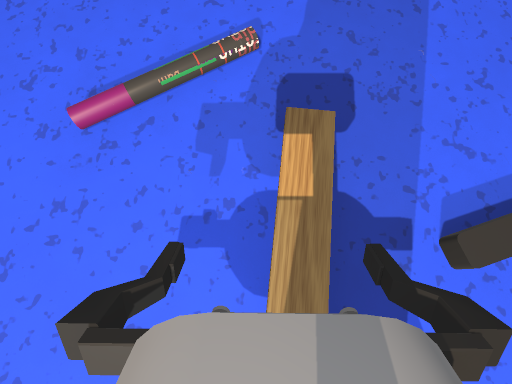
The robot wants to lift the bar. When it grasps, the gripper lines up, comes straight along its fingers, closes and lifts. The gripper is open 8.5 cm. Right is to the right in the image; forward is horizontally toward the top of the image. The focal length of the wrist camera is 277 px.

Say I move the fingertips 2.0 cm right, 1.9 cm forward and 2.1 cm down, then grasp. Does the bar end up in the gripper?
No

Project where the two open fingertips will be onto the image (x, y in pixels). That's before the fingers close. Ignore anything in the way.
(231, 220) and (382, 221)

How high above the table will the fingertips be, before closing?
1.8 cm

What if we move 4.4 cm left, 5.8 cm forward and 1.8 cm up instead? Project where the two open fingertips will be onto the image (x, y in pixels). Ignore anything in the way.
(92, 123) and (269, 124)
